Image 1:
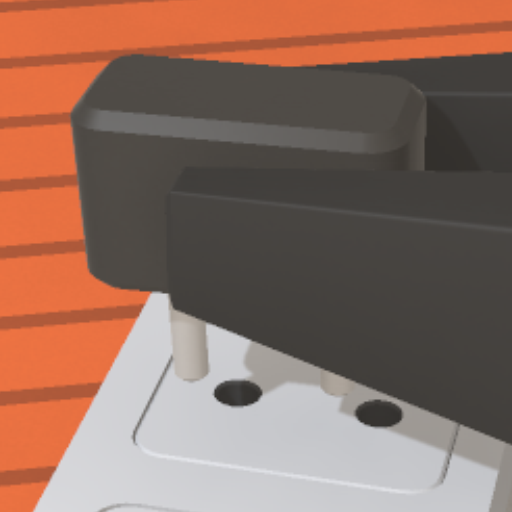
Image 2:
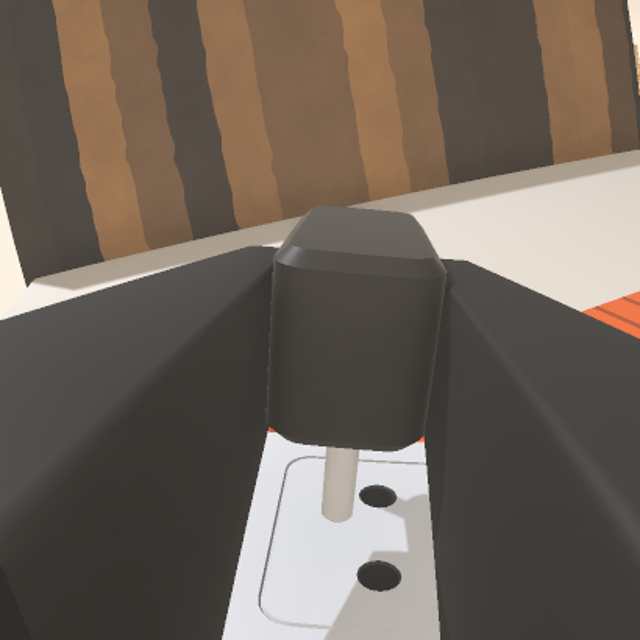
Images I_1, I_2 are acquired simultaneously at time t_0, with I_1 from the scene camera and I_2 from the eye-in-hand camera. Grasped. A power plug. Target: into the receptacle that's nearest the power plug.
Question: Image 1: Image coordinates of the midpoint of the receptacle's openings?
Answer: (308, 403)
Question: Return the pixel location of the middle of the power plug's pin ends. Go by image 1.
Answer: (264, 381)
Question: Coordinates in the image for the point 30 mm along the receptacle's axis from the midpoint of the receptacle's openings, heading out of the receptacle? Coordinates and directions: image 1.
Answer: (312, 201)
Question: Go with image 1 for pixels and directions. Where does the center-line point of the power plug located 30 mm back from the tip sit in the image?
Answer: (253, 165)
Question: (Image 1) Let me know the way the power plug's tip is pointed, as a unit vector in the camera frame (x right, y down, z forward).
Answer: [-0.02, 0.79, 0.62]
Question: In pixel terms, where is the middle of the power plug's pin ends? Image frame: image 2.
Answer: (339, 478)
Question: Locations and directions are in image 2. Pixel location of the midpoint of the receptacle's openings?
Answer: (378, 532)
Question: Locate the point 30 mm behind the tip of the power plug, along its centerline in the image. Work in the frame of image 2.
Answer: (356, 292)
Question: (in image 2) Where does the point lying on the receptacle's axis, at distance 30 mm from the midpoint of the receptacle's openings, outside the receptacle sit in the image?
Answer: (397, 360)
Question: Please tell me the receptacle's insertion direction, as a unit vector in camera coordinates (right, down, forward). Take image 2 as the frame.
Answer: [-0.07, 0.96, 0.28]
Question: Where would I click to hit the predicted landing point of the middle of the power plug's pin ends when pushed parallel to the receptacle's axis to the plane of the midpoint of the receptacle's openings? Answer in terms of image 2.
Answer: (337, 513)
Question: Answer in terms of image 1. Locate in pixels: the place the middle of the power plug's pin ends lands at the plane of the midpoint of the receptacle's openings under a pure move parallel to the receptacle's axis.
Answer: (264, 426)
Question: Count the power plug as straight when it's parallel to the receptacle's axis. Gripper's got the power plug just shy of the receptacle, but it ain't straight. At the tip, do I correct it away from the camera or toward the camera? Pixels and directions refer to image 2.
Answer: Away
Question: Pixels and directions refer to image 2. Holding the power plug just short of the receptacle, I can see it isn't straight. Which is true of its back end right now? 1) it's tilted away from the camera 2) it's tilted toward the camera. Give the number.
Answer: 1
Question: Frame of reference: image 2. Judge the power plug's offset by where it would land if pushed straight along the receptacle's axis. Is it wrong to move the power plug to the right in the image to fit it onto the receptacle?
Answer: No
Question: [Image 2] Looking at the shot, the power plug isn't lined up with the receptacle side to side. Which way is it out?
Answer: Left
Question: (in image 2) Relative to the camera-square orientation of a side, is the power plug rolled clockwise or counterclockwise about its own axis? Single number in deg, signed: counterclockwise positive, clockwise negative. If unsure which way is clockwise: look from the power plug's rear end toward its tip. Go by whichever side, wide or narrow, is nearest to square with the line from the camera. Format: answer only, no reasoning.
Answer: 0
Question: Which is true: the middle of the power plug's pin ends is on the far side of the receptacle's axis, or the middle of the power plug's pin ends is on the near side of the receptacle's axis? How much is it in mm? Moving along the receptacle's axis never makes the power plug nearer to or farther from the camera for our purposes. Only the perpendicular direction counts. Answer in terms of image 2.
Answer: Far side, 4 mm
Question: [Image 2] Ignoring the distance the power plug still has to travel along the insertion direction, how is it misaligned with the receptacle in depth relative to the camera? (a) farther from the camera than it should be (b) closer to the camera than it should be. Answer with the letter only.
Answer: a
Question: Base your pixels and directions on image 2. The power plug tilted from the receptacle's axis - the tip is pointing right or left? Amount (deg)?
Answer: Left, 1°
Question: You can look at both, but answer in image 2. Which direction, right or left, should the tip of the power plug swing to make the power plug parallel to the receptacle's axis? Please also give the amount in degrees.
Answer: Right, 1°
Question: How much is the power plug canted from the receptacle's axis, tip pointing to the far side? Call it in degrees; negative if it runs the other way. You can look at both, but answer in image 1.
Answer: -2
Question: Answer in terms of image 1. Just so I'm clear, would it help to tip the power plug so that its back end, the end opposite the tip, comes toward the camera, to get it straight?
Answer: Yes
